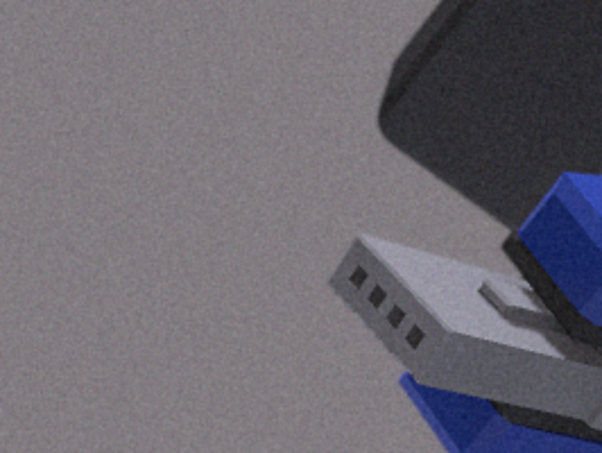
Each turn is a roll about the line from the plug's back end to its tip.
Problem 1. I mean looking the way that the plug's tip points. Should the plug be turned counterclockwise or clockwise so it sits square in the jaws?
counterclockwise
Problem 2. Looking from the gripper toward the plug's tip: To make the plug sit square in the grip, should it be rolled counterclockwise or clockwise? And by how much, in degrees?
counterclockwise, 7°
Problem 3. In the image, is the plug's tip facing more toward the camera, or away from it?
toward
